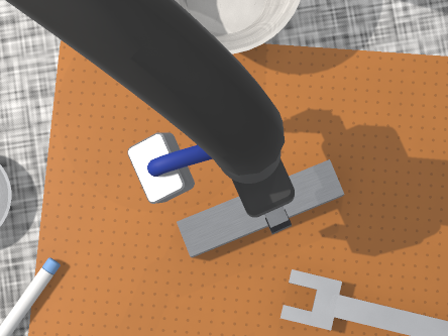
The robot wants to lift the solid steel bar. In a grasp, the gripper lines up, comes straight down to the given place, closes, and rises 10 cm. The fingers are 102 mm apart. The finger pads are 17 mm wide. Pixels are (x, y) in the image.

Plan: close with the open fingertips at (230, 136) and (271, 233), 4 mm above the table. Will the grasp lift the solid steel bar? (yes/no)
yes
